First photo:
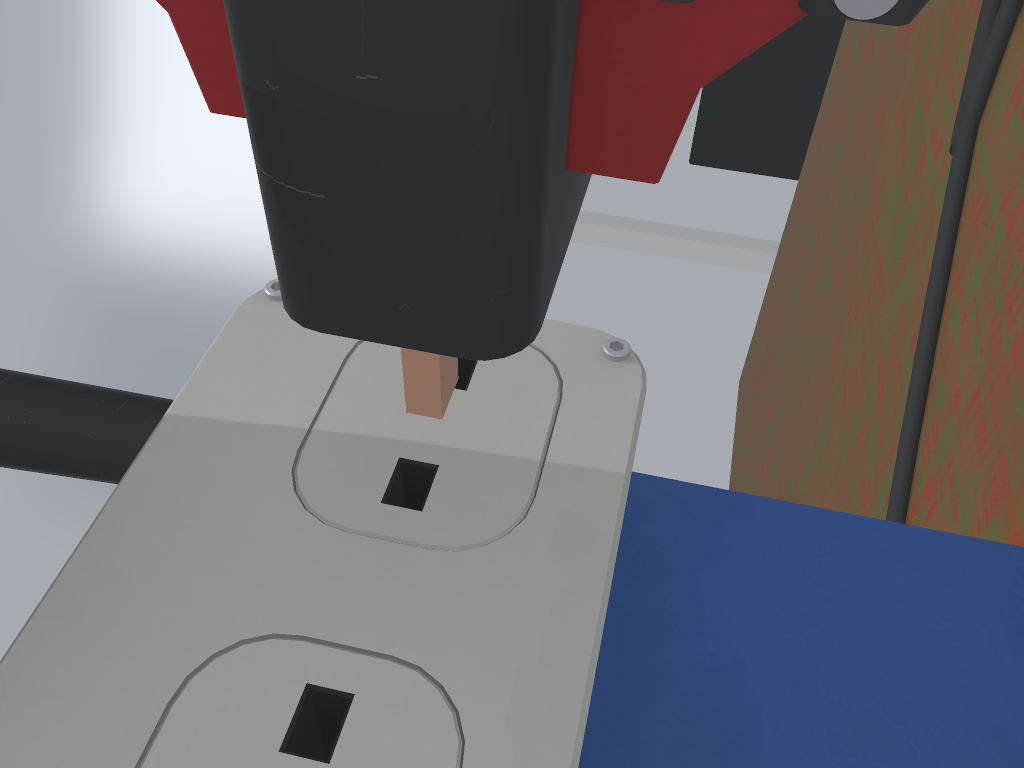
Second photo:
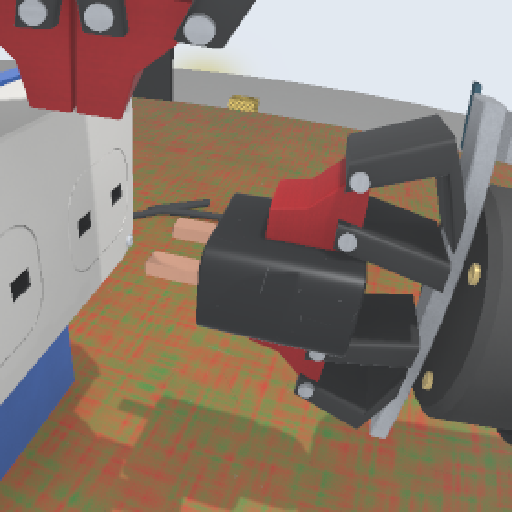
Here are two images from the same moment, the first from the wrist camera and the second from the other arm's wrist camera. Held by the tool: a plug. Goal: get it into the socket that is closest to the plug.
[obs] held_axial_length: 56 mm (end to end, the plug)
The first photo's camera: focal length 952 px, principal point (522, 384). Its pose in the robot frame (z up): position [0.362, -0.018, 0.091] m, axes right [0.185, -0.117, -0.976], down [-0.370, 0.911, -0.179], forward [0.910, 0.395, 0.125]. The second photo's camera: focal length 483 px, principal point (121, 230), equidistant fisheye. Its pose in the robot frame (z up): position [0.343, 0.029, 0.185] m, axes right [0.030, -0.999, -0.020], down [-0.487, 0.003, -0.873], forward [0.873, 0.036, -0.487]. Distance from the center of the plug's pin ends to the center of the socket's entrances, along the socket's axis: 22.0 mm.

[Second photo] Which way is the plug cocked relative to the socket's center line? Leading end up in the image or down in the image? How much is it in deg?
0°
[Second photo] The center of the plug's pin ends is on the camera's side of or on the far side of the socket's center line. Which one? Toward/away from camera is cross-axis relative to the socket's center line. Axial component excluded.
Camera's side
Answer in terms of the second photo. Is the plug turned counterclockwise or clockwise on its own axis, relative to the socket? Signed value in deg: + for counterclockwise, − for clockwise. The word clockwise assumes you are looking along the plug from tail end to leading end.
-1
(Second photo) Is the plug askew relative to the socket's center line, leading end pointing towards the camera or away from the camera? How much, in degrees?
0°
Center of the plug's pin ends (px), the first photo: (460, 333)
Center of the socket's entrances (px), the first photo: (434, 422)
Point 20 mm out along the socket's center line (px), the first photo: (429, 313)
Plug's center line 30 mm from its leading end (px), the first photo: (454, 99)
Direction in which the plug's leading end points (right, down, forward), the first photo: [-0.03, 0.70, 0.71]
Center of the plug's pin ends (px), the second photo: (162, 243)
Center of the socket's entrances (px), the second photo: (101, 208)
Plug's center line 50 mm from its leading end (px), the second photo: (334, 277)
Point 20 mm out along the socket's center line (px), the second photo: (162, 219)
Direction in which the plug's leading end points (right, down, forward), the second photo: [-0.91, -0.18, 0.37]
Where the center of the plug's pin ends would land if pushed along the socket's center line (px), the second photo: (95, 229)
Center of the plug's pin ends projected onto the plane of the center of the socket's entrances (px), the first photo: (461, 454)
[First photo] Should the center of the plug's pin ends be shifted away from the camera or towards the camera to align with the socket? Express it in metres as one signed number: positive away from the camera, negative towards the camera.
0.0059
